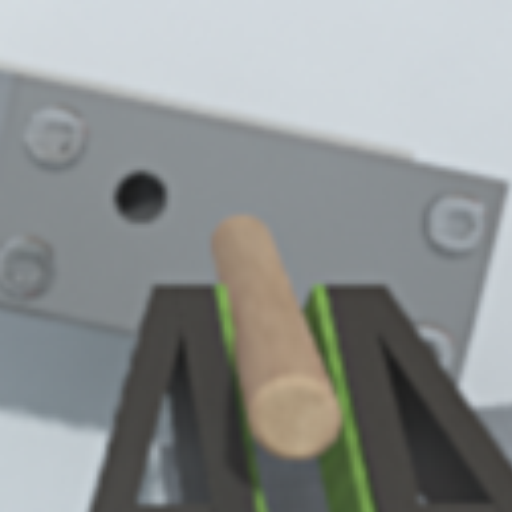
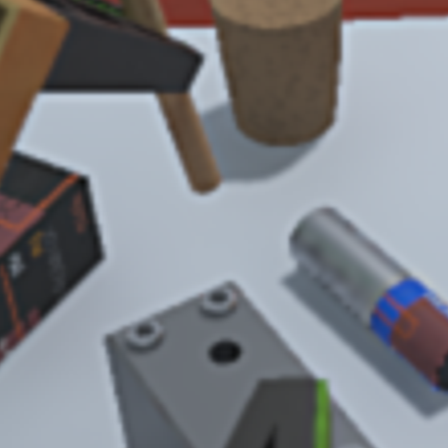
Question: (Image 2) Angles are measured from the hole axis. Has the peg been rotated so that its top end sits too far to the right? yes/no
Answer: no

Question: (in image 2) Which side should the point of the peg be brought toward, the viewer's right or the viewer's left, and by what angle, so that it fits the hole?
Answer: The viewer's left, 11°

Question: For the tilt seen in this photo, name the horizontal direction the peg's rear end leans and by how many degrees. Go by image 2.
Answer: Left, 11°

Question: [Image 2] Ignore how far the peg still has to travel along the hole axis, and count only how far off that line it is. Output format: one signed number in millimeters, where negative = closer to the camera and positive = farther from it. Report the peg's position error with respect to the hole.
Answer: -0.7

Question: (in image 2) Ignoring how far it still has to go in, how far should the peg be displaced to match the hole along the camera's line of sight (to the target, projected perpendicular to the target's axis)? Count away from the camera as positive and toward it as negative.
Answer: +0.7 mm

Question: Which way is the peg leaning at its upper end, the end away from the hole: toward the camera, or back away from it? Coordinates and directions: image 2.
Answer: Back away from it

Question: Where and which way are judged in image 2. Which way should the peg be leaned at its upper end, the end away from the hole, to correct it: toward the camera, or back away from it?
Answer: Toward the camera
